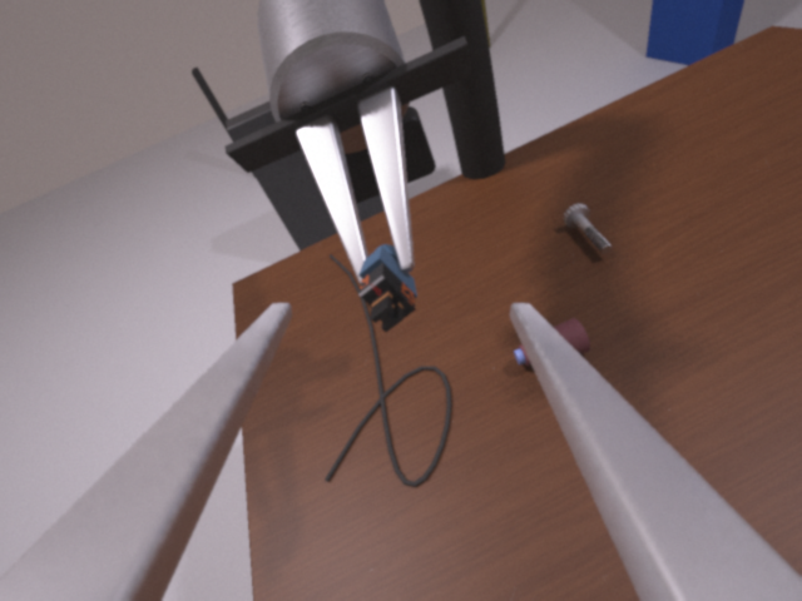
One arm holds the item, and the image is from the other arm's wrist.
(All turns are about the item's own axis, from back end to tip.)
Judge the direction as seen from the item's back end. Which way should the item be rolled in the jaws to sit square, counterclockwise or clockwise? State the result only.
Counterclockwise

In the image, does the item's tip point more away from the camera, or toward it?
Toward

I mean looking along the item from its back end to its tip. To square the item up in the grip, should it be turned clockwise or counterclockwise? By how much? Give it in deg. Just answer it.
20° counterclockwise
